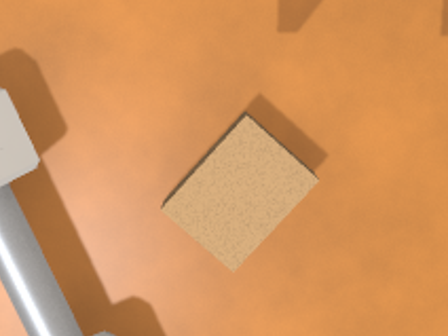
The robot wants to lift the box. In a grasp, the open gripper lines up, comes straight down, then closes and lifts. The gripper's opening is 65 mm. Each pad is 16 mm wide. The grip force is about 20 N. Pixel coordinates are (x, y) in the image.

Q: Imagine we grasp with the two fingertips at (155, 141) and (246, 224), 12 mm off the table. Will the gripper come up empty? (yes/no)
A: yes
